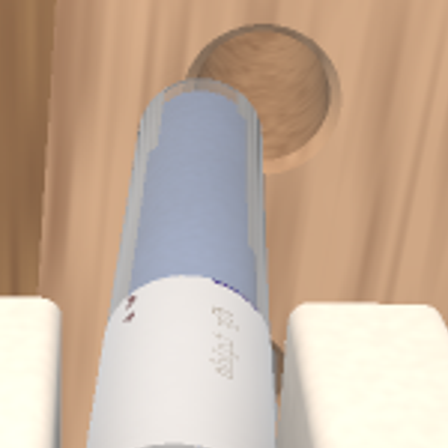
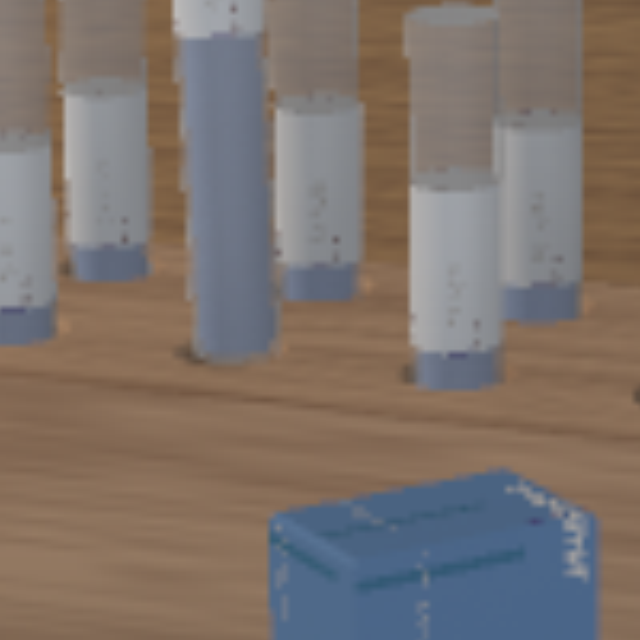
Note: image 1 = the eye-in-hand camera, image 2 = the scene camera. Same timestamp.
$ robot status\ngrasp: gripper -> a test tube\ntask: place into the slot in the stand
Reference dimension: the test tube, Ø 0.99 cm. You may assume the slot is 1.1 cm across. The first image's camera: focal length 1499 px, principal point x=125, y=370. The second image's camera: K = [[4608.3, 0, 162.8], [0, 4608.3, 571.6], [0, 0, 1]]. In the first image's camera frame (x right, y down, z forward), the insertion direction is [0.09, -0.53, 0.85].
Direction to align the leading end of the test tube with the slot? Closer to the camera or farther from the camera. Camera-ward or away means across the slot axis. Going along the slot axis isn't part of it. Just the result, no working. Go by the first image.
Closer
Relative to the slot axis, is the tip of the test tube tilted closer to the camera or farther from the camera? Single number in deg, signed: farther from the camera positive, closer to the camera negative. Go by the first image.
2
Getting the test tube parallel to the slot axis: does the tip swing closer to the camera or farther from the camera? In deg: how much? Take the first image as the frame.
Closer, 2°
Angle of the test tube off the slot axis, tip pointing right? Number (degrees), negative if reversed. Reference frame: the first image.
-1
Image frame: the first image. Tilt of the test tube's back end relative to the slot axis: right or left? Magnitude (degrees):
Right, 1°
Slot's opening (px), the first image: x=261, y=101
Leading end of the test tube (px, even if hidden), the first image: x=200, y=133
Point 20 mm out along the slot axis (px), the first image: x=258, y=210
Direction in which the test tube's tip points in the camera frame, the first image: [0.06, -0.49, 0.87]
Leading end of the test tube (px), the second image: x=238, y=353
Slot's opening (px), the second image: x=231, y=350
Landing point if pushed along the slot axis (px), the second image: x=238, y=364
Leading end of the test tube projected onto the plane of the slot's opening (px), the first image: x=200, y=127
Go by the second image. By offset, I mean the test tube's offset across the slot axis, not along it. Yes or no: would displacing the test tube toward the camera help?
No
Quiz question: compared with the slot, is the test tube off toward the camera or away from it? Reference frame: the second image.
Toward it
